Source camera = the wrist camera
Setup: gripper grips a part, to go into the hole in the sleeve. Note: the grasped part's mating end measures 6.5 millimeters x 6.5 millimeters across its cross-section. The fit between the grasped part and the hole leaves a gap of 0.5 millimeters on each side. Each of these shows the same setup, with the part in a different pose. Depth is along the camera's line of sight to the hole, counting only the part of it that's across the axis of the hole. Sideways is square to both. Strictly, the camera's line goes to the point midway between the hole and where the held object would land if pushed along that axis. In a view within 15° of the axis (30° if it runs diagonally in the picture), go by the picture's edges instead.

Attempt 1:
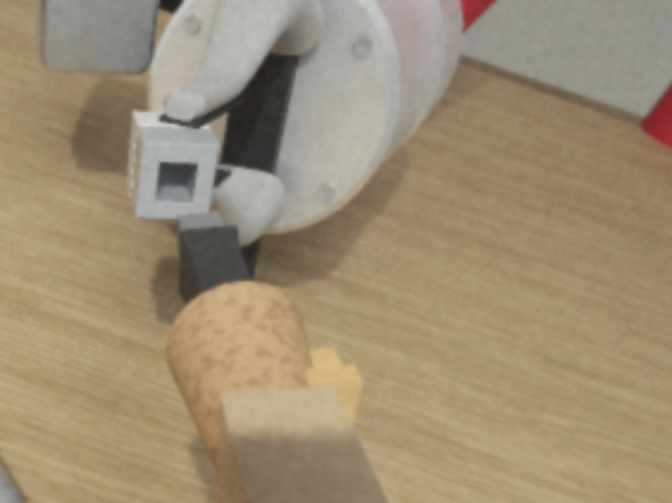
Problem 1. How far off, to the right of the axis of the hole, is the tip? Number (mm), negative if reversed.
0

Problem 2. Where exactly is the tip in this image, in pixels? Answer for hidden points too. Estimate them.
[197, 230]

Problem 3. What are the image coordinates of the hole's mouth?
[176, 183]

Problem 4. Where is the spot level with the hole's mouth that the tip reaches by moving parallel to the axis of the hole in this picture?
[177, 181]

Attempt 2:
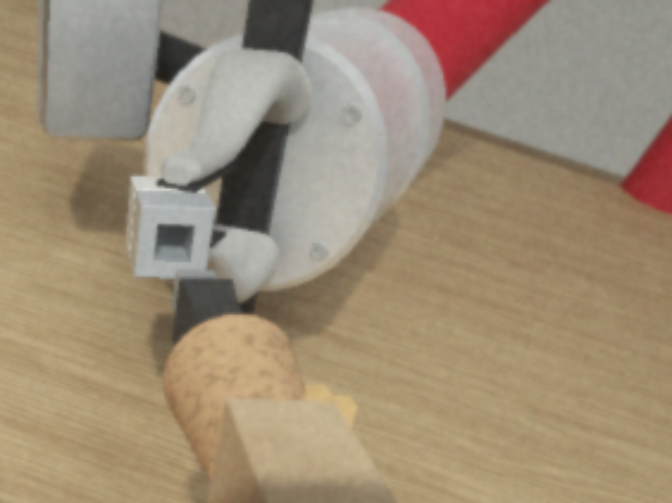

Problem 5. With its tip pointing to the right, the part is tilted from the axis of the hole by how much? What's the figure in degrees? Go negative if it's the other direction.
0

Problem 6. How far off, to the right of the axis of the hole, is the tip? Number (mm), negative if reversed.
0

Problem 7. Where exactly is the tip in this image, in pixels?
[192, 287]

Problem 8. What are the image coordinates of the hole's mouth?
[174, 244]

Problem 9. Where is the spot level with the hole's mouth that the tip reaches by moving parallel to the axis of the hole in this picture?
[174, 244]

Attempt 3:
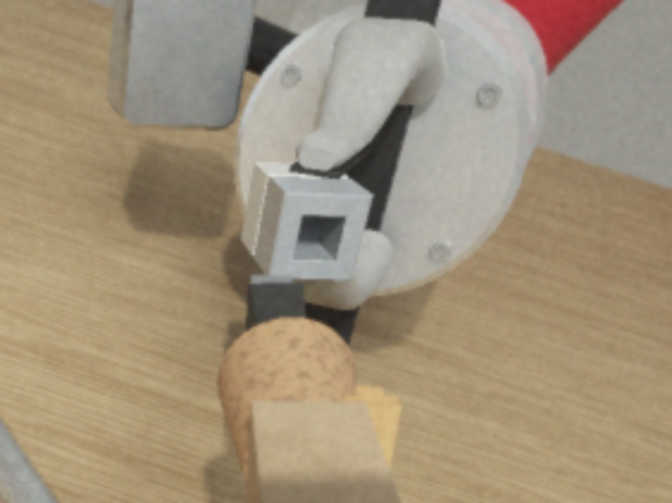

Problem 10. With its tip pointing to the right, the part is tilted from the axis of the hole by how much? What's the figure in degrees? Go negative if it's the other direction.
10

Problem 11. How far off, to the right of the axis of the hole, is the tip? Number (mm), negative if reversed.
-7

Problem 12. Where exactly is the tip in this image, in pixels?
[269, 292]

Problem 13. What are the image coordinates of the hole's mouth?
[319, 238]

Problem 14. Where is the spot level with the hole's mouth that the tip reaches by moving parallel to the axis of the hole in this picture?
[268, 291]

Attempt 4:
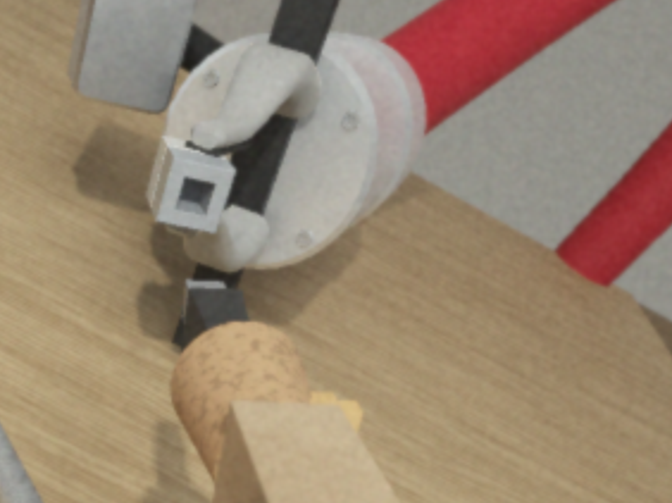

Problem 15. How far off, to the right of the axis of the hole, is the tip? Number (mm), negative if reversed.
-7

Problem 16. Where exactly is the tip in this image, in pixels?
[201, 298]

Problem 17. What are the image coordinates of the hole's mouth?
[195, 197]

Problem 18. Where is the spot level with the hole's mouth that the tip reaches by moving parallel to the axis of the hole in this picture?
[166, 211]

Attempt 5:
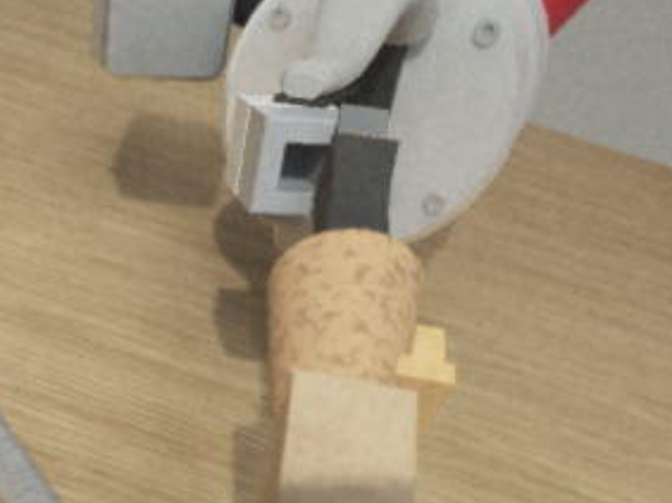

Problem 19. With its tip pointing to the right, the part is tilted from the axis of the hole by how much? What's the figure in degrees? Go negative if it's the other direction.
15

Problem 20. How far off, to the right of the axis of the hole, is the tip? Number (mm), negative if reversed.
5

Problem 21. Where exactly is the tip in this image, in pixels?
[358, 126]

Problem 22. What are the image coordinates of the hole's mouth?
[304, 169]

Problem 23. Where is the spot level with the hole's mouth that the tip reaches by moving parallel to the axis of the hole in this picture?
[345, 119]

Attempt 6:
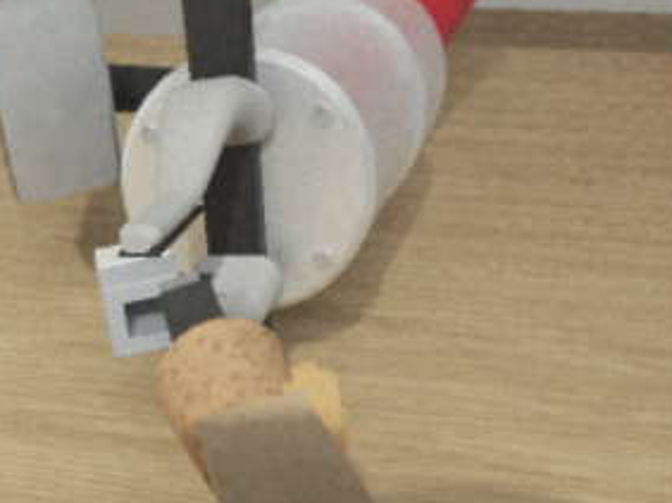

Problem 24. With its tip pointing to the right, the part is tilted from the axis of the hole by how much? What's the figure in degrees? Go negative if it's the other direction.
-1

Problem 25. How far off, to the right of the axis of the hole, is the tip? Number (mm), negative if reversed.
7

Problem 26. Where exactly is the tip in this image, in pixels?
[181, 292]

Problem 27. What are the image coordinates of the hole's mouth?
[145, 318]

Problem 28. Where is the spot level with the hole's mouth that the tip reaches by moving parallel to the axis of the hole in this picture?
[174, 275]
